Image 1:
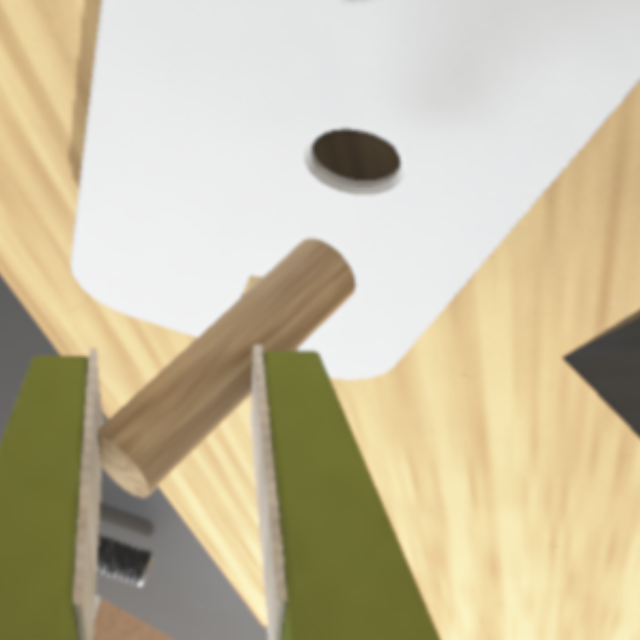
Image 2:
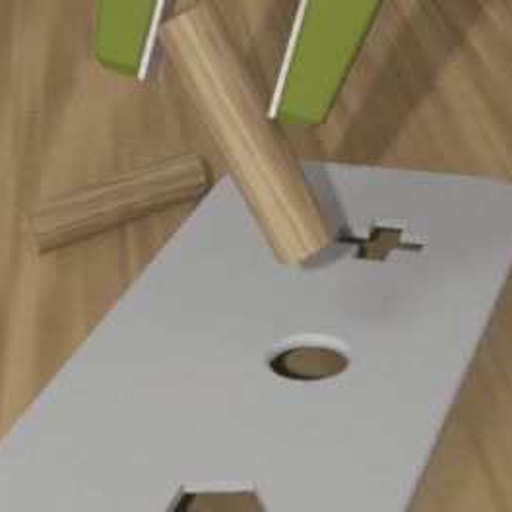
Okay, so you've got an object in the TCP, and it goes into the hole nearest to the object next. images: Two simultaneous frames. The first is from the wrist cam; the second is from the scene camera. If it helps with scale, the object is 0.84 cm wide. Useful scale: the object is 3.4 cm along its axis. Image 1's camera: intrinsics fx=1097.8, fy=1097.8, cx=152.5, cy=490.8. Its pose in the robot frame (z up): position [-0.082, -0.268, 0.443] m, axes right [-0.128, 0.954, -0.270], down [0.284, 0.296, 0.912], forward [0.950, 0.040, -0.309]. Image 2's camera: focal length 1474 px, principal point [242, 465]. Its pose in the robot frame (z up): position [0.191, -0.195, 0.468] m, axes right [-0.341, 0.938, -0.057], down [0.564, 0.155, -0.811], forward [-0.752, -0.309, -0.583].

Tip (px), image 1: [325, 269]
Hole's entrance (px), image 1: [354, 163]
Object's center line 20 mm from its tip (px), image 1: [208, 380]
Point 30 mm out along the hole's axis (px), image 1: [295, 387]
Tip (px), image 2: [306, 248]
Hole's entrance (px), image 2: [308, 356]
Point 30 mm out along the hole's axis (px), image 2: [301, 152]
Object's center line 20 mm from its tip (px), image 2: [234, 112]
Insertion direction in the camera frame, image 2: [0.06, 0.81, 0.58]
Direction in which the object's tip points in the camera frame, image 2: [0.47, 0.81, 0.34]
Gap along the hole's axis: 16 mm
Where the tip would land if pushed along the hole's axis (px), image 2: [310, 350]
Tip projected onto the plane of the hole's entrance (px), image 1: [355, 154]
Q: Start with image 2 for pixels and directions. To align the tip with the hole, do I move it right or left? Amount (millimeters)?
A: 0 mm
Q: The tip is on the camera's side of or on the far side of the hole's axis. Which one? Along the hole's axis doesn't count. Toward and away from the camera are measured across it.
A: Far side
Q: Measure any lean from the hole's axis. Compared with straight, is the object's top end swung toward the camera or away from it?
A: The top end is swung away from the camera.
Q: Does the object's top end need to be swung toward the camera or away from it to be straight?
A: The top end needs to be swung toward the camera.
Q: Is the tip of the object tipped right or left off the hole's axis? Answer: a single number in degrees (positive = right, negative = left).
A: 25
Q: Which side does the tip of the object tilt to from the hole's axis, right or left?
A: Right
